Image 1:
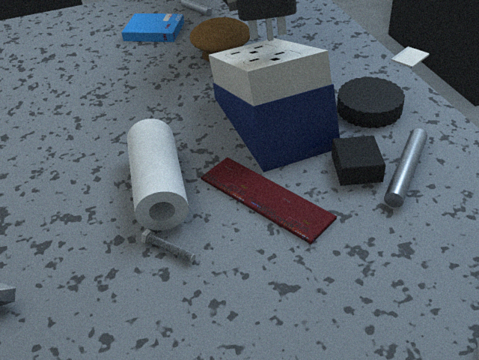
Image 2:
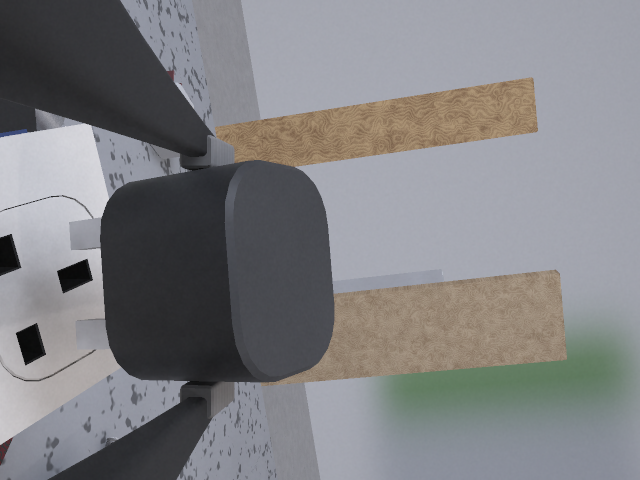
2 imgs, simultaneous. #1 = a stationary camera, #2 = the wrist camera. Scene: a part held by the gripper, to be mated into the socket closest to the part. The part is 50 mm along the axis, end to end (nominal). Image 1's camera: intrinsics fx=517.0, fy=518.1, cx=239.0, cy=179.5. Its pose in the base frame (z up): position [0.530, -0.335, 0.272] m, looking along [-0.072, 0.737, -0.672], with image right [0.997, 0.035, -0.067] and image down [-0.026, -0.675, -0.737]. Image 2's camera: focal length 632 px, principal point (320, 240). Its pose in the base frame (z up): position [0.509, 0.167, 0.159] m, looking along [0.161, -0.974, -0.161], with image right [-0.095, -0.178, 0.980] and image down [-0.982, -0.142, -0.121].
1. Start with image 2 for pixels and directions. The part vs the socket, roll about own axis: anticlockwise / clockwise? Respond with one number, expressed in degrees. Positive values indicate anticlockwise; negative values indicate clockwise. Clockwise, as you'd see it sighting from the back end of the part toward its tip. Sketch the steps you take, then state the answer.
Across its tip, its midline runs from (107, 223) to (114, 342)
Matched to the socket, that would run from (94, 225) to (127, 337)
So it's rolled about 17° clockwise
=> -17
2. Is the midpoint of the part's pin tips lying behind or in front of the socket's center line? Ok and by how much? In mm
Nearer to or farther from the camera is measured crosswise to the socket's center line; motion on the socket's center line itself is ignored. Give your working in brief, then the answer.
Image 2: tip at (111, 282), socket at (51, 285)
Image 1: tip at (269, 38), socket at (271, 58)
Let g be the gap along the axis, d the offset away from image 2's camera, and s the offset downward in image 2
s ≈ -0.9 mm
In image 2 it looks 13.0 mm out along the axis: 0.63 g + 0.78 d = 13.0
In image 1 it looks 14.3 mm out along the axis: 0.98 g - 0.19 d = 14.3
Solving: g = 15.4 mm, d = 4.2 mm
=> Behind, 4.2 mm
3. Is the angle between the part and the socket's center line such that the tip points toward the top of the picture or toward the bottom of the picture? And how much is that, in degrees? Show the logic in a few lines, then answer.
Tip at (111, 282)
30 mm back along its center line: (211, 274)
If it were straight, that would be at (212, 283)
The difference has a component of 8.6 px toward the top of the picture
At about 4.64 px/mm, that's 8.6 / 4.64 = 1.9 mm
Its back end leans asin(1.9 / 30) = 4° that way, so its tip points toward the bottom of the picture
=> Down, 4°
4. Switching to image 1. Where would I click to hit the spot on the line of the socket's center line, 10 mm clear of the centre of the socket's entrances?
(269, 45)
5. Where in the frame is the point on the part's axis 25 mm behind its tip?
(266, 4)
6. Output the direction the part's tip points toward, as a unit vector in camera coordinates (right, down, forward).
[0.12, 0.91, 0.40]
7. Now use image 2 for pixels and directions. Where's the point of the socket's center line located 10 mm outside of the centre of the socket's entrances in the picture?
(80, 286)
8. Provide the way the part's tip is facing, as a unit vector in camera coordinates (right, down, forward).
[-0.88, 0.09, 0.47]
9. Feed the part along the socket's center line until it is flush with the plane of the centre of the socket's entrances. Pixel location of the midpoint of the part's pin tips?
(66, 282)
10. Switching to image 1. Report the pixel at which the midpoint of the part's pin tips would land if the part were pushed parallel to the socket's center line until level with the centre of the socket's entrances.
(272, 58)
